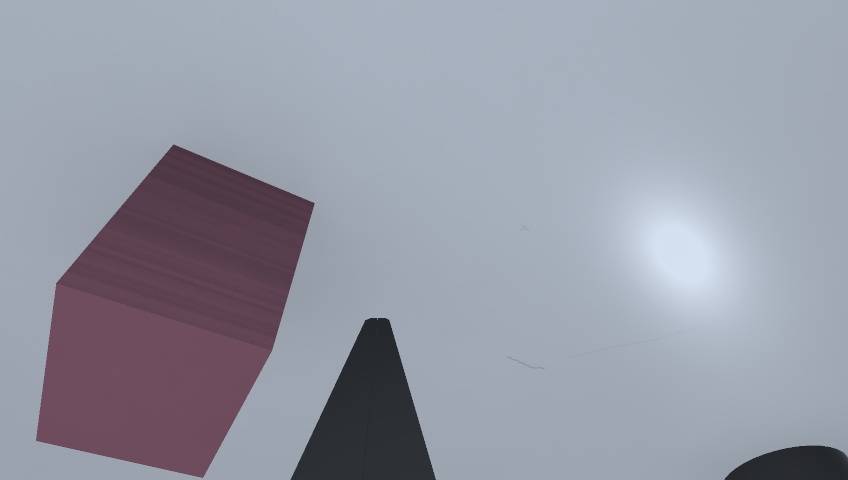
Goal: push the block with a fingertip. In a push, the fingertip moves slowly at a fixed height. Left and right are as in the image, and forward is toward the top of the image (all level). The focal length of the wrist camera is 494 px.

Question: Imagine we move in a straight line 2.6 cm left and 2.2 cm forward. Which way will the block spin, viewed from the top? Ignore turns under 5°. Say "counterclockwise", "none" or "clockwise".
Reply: counterclockwise
